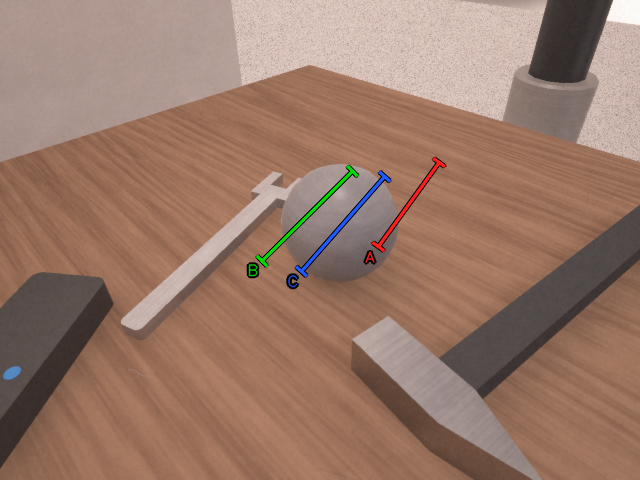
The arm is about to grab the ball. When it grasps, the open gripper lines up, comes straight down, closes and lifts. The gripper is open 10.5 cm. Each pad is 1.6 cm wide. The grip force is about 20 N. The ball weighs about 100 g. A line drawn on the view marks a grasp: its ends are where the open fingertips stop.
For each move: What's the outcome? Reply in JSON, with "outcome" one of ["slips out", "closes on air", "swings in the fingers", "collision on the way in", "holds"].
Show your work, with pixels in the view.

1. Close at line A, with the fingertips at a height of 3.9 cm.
Open fingertips: (378, 246) and (439, 162)
Way in: a finger hits the ball at (366, 219).
Answer: {"outcome": "collision on the way in"}
